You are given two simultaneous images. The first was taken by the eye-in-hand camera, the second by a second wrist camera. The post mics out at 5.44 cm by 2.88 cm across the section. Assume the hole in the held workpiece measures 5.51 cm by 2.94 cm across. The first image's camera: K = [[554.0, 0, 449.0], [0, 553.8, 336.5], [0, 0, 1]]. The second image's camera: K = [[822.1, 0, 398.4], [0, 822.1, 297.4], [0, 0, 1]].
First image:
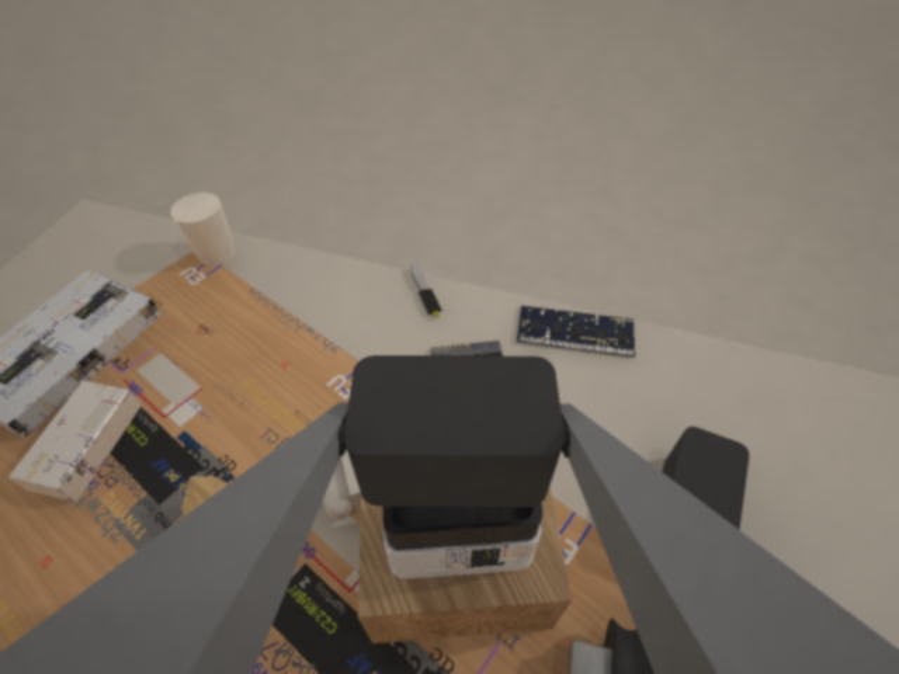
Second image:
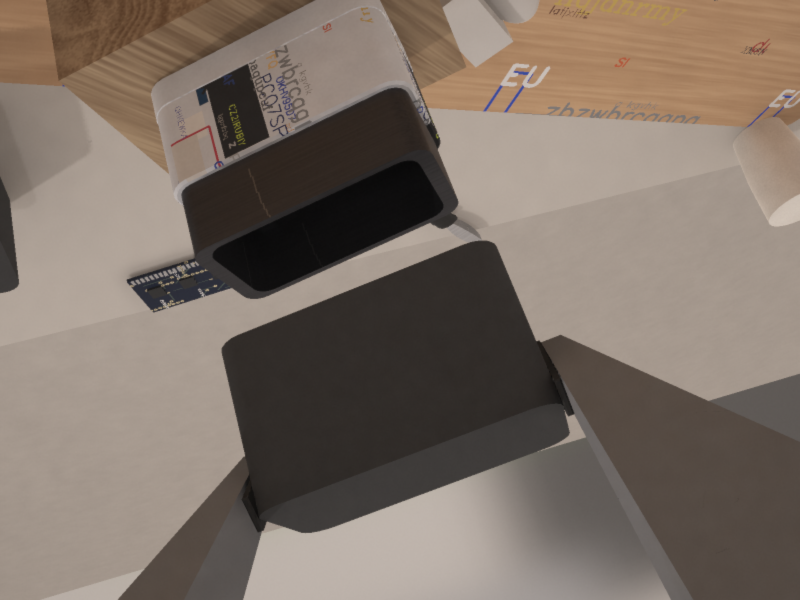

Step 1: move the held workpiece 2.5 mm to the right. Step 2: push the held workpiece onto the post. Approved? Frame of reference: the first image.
Not yet. Twist the held workpiece 4° anticlockwise, as seen from its tail end. Then make that move, and slide it straight on.
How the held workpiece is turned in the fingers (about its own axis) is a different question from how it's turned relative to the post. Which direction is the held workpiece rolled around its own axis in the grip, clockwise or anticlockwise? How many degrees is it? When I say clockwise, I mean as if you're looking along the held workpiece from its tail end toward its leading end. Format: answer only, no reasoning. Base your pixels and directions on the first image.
0°
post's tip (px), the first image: (460, 488)
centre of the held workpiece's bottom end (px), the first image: (453, 458)
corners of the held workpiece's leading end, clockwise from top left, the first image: (368, 415), (539, 416), (549, 507), (358, 506)
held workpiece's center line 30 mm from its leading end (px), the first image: (454, 409)
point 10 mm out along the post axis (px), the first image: (461, 476)
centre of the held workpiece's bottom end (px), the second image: (371, 318)
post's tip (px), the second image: (331, 231)
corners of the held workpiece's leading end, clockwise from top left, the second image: (210, 344), (492, 232), (512, 296), (273, 389)
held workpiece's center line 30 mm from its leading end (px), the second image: (416, 456)
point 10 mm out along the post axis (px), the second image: (343, 269)
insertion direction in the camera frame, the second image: [-0.29, -0.85, 0.43]
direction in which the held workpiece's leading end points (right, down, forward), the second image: [-0.29, -0.85, 0.43]
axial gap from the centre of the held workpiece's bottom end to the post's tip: 23.1 mm
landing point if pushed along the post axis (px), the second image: (341, 226)
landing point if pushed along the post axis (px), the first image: (453, 488)
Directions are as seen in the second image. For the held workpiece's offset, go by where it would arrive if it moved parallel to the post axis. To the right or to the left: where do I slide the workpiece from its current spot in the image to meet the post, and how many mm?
To the left, 2.4 mm
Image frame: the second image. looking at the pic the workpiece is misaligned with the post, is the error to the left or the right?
to the right
